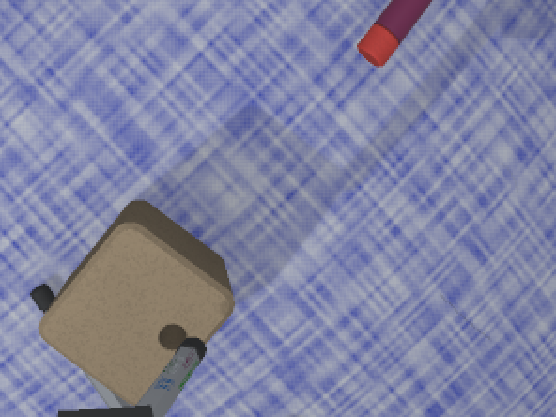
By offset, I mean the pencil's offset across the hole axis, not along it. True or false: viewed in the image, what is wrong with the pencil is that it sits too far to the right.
True

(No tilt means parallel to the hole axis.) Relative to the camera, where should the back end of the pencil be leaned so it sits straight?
Away from the camera

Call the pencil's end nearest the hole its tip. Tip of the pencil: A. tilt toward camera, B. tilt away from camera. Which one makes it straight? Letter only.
A

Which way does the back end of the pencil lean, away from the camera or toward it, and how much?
Toward the camera, 2 degrees.

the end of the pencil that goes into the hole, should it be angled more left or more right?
left

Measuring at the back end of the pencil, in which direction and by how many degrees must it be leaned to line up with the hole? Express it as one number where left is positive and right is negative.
-13°

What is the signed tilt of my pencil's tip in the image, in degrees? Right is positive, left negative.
13°
